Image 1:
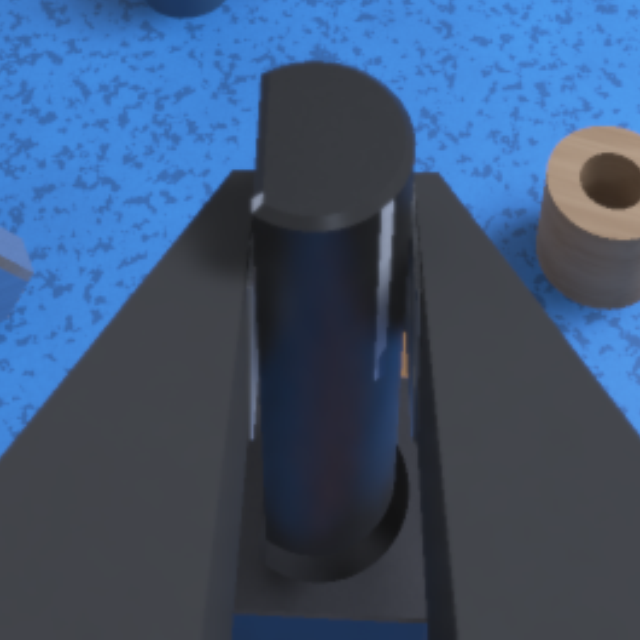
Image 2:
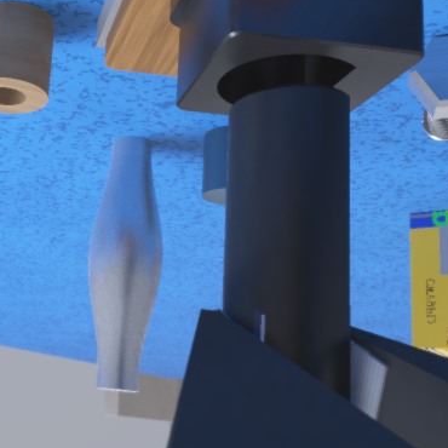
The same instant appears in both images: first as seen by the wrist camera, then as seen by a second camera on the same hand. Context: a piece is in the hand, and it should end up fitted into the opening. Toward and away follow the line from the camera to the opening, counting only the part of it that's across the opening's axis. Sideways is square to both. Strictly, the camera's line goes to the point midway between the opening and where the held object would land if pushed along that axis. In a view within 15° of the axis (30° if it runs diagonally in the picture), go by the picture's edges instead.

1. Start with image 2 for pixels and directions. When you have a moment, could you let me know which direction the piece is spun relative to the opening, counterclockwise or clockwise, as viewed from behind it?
Counterclockwise
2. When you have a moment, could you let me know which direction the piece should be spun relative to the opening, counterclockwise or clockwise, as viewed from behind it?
Clockwise
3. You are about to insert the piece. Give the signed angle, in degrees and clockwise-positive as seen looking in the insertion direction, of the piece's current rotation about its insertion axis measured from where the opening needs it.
-1.9°
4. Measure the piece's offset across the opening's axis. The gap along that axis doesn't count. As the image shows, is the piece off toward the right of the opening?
Yes
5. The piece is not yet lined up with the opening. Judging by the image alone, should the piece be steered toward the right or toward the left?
Toward the left
